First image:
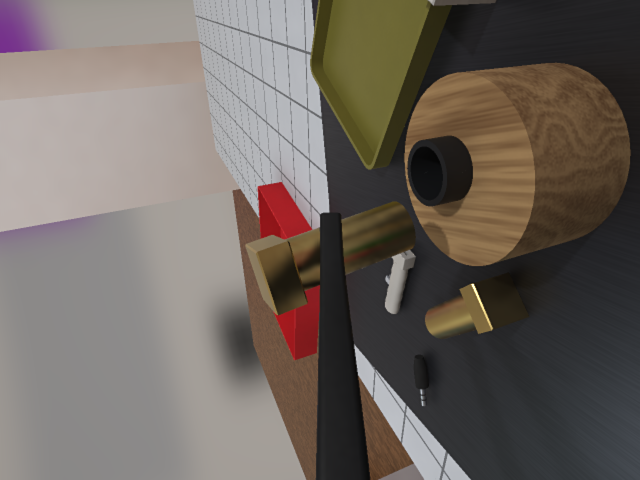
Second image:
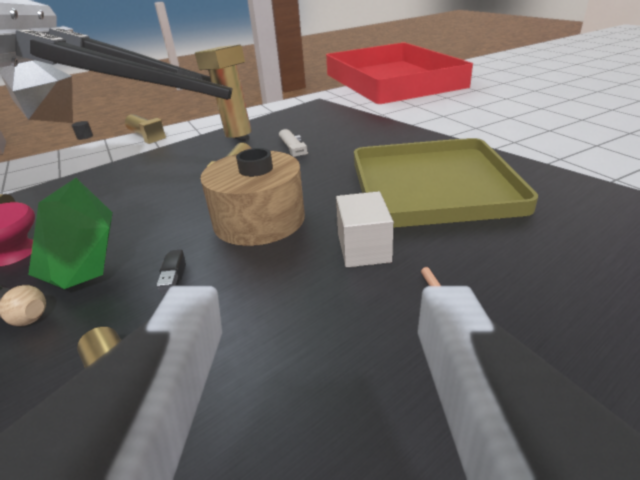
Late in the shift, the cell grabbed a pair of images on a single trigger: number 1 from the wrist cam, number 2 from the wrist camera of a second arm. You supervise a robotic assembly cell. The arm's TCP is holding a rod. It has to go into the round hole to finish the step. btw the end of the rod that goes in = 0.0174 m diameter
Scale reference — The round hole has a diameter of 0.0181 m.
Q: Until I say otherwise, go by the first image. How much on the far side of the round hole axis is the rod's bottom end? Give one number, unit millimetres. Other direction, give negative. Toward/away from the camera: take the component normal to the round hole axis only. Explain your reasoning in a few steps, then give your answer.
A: The first image: leading end at (400, 225), round hole at (425, 173)
The second image: leading end at (238, 133), round hole at (253, 154)
Let g be the gap along the axis, d the offset away from the first image's camera, and s the offset downward in the first image
s ≈ 15.4 mm
In the first image it looks 10.9 mm out along the axis: 0.83 g + 0.56 d - 0.04 s = 10.9
In the second image it looks -7.3 mm across the axis (right is positive): 0.67 d - 0.74 s = -7.3
Solving: g = 9.7 mm, d = 6.1 mm
So: +6.1

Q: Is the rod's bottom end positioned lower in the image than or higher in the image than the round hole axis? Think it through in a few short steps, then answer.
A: Leading end at (400, 225), round hole at (425, 173)
Gap along the axis ≈ 9.8 mm
Pushed straight in, it lands at (425, 220)
Its miss has a component of 45.1 px down in the image
Scale that way ≈ 2.93 px/mm
Offset = 45.1 / 2.93 = 15.4 mm
So: Lower

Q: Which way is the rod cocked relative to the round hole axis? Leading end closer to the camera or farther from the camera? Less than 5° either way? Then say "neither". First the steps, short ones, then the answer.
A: If it were straight, the rod would be seen about 60° from end-on
It's seen about 63° from end-on
Its tail end leans 63 - 60 = 3° farther from the camera, so its leading end points closer to the camera
So: neither

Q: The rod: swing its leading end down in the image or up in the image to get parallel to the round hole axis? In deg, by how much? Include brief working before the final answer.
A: Leading end at (400, 225)
50 mm back along its center line: (262, 277)
If it were straight, that would be at (258, 259)
The difference has a component of 18.7 px down in the image
At about 3.26 px/mm, that's 18.7 / 3.26 = 5.7 mm
Its tail end leans asin(5.7 / 50) = 7° that way, so its leading end points up in the image
So: 7° down

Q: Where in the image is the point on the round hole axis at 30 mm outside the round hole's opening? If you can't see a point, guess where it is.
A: (344, 189)

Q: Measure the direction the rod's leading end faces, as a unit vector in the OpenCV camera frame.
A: [0.90, -0.33, 0.28]

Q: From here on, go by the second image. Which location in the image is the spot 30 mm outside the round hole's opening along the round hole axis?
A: (245, 107)

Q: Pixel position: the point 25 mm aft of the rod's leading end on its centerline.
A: (228, 93)

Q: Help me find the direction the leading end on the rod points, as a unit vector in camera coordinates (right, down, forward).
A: [0.15, 0.87, 0.48]

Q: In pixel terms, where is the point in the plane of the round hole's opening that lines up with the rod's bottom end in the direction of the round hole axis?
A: (241, 147)

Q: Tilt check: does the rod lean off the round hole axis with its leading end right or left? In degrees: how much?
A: 3° right
